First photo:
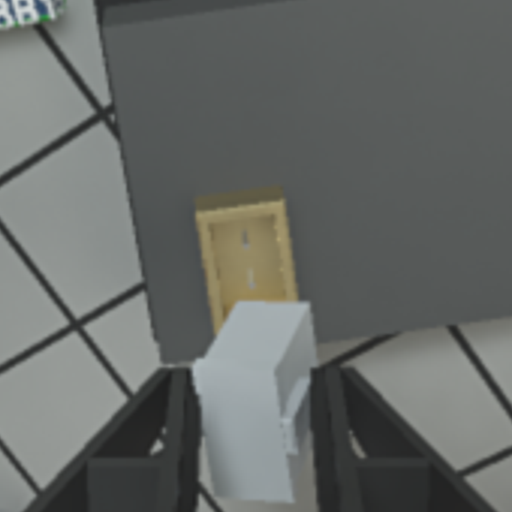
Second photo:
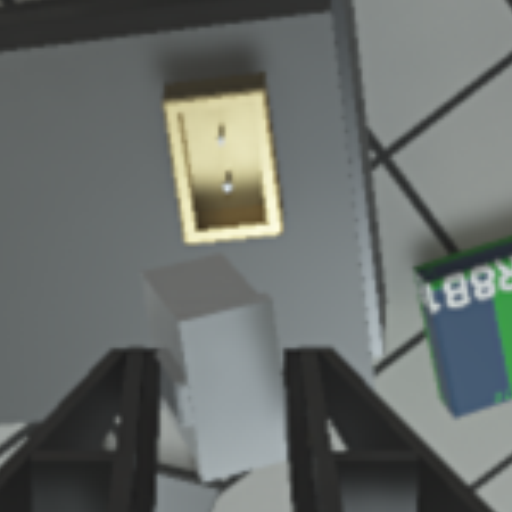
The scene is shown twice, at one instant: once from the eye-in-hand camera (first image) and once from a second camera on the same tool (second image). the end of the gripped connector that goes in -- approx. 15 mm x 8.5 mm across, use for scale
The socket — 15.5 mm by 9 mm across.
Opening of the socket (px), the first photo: (249, 270)
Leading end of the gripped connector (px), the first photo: (282, 357)
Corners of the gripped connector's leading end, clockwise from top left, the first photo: (238, 300), (310, 301), (325, 414), (255, 411)
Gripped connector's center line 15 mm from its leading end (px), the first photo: (245, 430)
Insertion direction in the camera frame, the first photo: [-0.02, -0.36, 0.93]
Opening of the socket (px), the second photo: (223, 169)
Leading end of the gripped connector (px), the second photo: (190, 329)
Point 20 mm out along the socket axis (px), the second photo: (218, 238)
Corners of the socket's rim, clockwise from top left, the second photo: (177, 113), (252, 104), (269, 224), (195, 232)
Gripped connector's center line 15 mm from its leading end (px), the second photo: (234, 387)
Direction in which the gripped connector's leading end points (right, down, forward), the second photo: [-0.26, -0.27, 0.93]
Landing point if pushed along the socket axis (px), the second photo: (204, 199)
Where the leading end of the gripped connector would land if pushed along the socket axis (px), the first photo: (266, 244)

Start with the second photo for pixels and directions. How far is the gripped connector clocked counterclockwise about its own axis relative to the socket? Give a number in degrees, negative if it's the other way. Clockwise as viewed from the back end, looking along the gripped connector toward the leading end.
0

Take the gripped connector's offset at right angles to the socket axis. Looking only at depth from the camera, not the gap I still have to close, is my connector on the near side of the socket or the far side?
It's on the far side.

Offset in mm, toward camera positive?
-4.1 mm

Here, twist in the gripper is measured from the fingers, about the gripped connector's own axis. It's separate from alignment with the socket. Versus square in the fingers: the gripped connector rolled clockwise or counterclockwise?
Counterclockwise

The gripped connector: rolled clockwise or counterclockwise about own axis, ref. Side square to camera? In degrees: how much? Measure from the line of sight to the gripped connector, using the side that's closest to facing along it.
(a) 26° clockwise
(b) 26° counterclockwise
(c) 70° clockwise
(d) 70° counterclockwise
a

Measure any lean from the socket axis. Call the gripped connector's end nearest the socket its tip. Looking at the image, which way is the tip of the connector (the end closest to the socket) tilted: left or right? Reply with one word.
left

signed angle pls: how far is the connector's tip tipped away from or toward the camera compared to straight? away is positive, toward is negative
+7°

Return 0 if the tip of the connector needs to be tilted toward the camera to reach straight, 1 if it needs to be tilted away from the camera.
0
